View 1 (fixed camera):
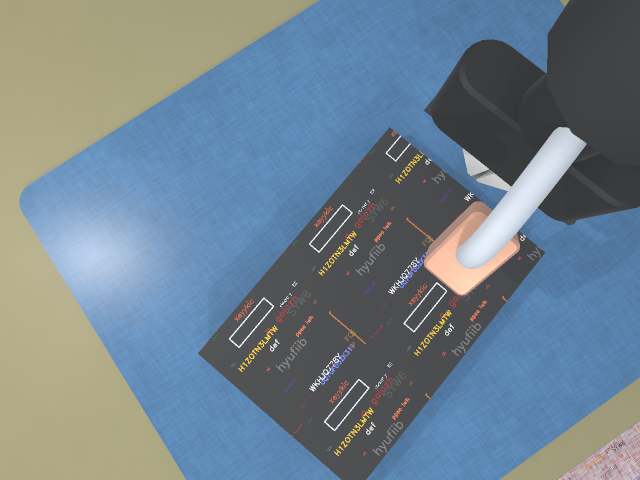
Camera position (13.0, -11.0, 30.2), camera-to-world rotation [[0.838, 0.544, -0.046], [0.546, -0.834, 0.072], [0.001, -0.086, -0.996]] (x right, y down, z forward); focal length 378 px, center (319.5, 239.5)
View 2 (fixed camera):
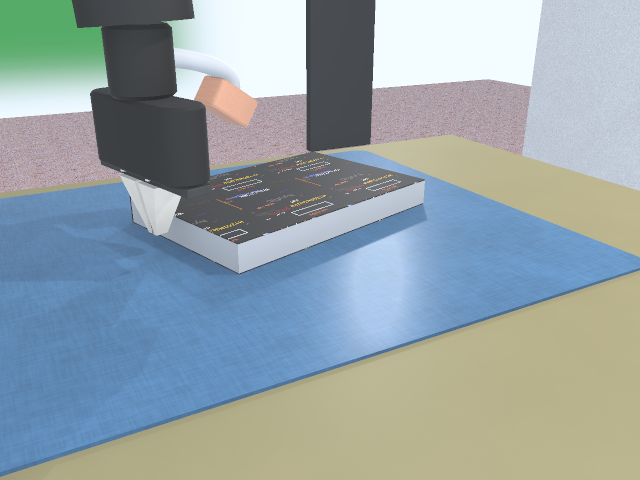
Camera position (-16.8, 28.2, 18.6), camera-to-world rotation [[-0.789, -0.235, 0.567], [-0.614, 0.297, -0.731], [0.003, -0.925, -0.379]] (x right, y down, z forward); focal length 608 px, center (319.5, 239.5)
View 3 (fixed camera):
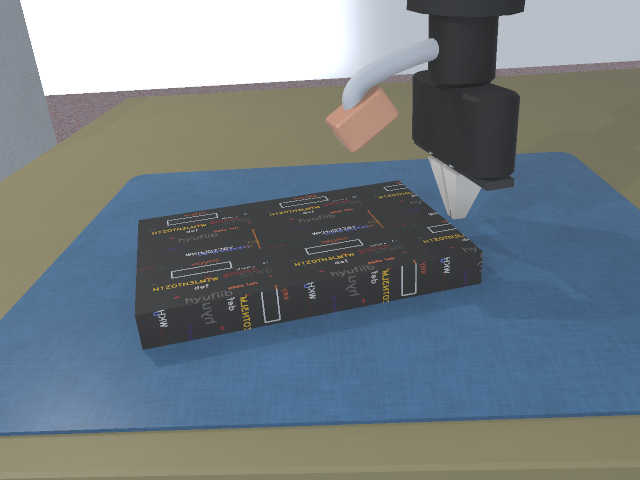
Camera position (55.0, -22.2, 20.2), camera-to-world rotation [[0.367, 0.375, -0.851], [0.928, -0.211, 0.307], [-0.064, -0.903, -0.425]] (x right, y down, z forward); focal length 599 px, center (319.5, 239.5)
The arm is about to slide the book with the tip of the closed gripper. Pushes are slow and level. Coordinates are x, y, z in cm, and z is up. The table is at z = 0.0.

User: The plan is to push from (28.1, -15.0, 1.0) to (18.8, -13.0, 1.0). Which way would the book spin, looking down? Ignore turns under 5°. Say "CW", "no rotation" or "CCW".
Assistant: CW
